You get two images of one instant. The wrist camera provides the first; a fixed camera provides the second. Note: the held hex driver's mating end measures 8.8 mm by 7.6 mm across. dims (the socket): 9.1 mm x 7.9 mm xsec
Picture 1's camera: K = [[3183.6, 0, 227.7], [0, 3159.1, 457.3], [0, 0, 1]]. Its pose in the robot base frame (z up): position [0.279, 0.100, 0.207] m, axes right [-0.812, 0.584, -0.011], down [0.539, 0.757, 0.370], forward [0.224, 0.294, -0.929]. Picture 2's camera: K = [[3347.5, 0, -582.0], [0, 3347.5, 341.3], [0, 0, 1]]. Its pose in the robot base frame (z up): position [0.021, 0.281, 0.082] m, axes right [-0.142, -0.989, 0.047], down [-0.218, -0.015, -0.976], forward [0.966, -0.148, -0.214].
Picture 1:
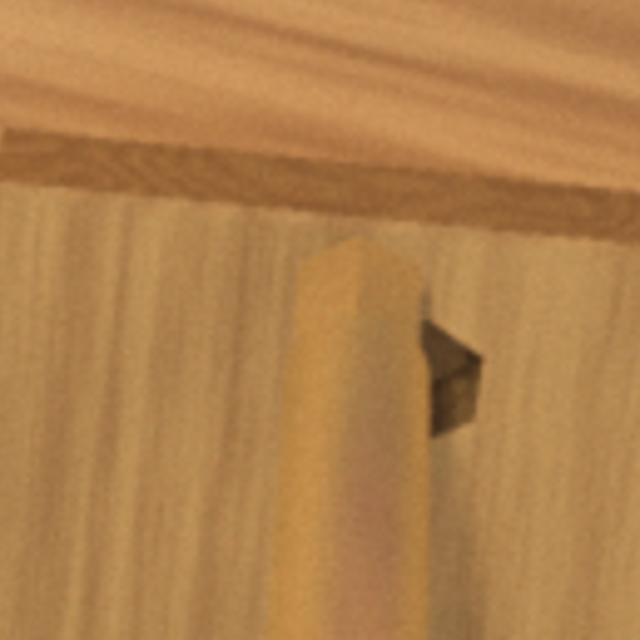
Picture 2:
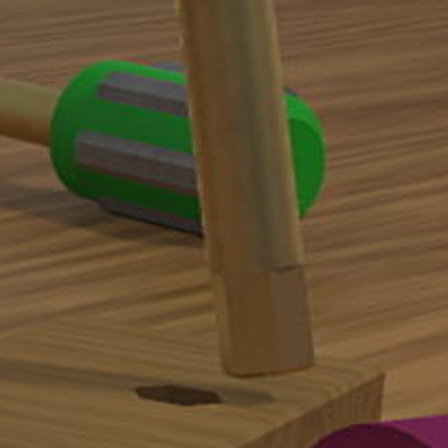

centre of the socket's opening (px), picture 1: (418, 383)
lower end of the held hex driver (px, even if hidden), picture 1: (359, 290)
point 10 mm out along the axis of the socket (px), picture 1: (426, 439)
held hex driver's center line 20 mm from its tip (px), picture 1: (353, 470)
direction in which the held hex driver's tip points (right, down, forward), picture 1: [0.05, -0.57, 0.82]
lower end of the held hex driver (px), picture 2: (268, 372)
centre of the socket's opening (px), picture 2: (178, 395)
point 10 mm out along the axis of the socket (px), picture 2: (188, 290)
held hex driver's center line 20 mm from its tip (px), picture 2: (243, 161)
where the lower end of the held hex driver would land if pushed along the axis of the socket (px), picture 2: (266, 399)
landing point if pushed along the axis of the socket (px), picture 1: (358, 277)
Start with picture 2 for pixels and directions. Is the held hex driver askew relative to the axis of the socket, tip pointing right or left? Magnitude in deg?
12 degrees right
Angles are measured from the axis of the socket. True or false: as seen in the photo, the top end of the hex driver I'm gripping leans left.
True
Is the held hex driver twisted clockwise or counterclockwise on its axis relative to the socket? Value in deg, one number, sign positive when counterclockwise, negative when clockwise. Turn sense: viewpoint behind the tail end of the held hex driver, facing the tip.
6
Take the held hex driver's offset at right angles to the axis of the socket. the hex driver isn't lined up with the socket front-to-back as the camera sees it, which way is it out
back, away from the camera
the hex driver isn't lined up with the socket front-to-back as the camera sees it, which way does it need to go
forward, toward the camera
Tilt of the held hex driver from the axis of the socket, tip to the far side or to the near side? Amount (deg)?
5 degrees to the near side
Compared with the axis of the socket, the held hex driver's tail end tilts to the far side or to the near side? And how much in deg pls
5 degrees to the far side
